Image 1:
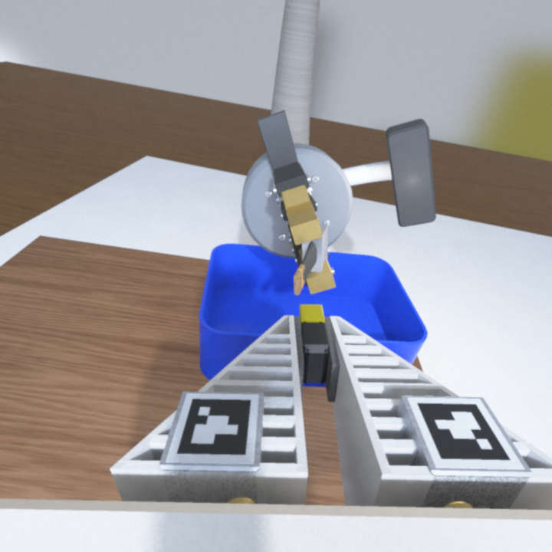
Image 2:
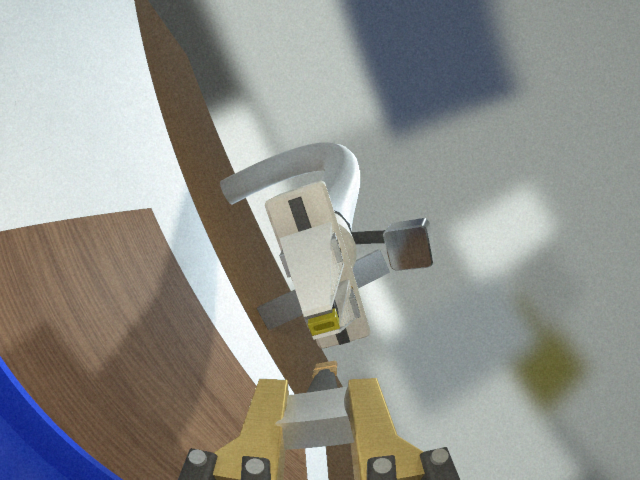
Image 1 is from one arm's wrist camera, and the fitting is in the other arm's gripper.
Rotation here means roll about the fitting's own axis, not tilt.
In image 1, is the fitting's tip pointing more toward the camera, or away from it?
toward
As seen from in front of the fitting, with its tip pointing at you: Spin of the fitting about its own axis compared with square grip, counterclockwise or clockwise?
clockwise
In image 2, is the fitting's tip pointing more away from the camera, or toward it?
away
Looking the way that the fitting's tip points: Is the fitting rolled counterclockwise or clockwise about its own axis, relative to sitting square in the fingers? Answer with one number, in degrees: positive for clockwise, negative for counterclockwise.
-13
